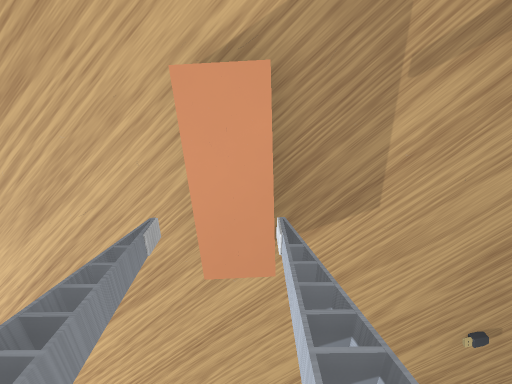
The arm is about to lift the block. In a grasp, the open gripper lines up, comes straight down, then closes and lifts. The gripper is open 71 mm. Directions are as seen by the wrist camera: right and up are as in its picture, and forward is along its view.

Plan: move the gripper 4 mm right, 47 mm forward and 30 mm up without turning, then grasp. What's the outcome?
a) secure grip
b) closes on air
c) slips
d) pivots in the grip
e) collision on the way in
a

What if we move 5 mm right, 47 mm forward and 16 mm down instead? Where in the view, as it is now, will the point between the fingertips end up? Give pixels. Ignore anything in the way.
(233, 238)

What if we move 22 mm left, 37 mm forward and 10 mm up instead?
(197, 207)

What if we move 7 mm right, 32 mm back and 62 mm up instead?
(221, 106)

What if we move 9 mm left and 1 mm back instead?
(203, 227)
